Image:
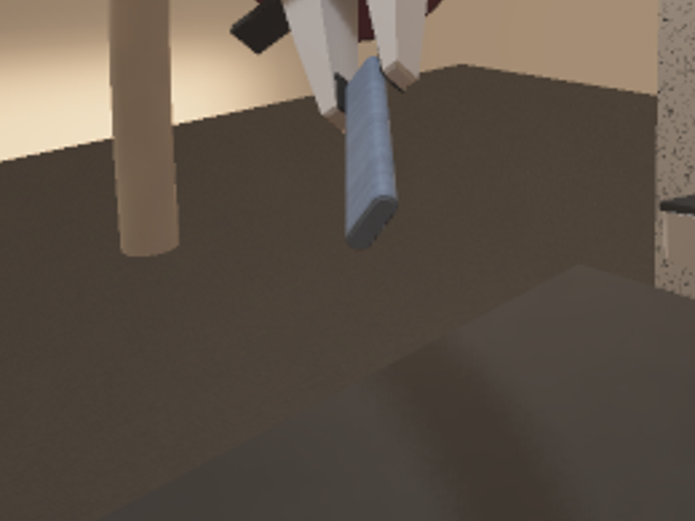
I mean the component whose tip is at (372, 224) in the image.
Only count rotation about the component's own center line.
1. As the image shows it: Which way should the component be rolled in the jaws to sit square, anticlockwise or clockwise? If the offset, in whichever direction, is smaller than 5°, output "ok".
clockwise
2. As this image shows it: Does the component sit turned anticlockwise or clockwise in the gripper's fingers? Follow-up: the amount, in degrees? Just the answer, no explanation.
16° anticlockwise
